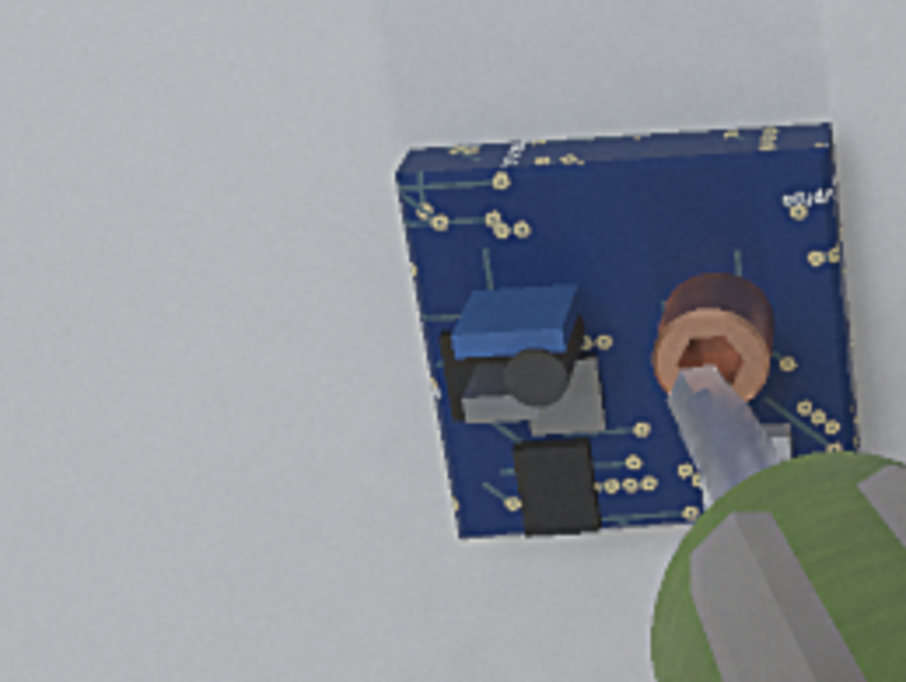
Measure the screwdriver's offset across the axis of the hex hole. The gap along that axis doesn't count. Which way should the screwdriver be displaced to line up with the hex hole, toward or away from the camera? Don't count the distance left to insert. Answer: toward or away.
away

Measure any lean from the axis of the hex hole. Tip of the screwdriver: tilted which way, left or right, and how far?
9° to the left

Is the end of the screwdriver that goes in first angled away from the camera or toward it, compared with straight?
away

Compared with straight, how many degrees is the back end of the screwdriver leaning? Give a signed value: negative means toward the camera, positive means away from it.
-20°
